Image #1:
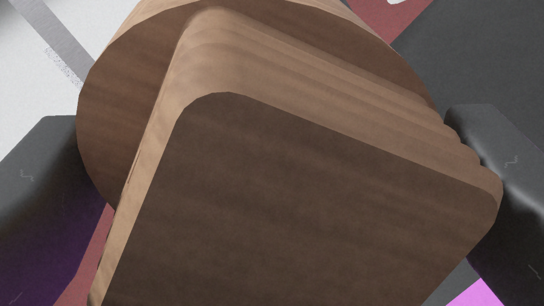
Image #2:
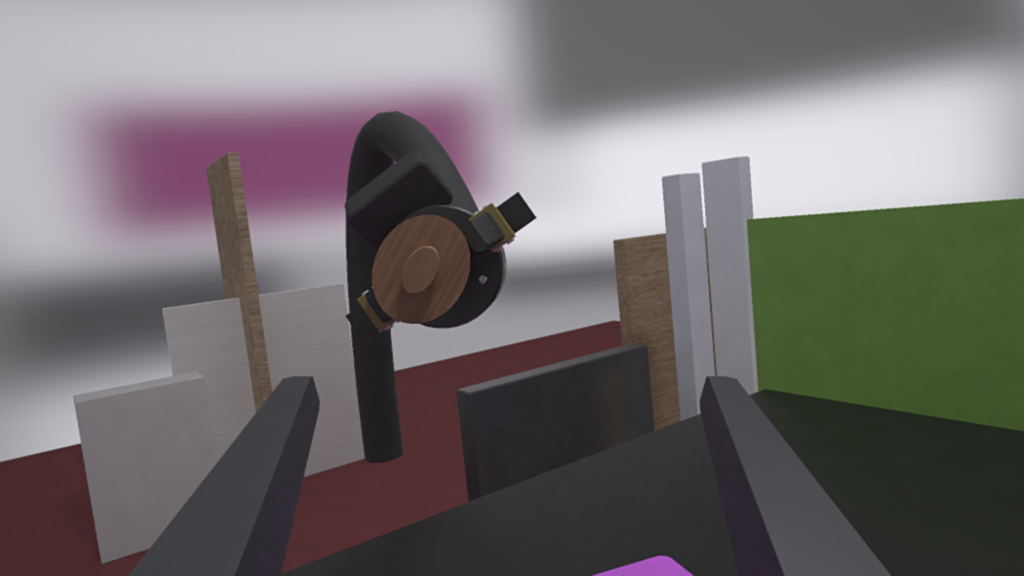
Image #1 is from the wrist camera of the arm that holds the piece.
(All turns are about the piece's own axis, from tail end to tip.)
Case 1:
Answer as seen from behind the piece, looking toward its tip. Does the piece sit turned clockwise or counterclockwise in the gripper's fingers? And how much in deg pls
27° clockwise
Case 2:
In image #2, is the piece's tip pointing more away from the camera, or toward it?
toward
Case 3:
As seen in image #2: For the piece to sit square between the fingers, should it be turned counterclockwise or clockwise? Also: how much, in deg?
27° clockwise
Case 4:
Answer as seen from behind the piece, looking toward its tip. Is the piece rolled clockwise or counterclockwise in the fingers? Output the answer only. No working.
clockwise
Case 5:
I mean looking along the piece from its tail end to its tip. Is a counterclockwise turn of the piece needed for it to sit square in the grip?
yes
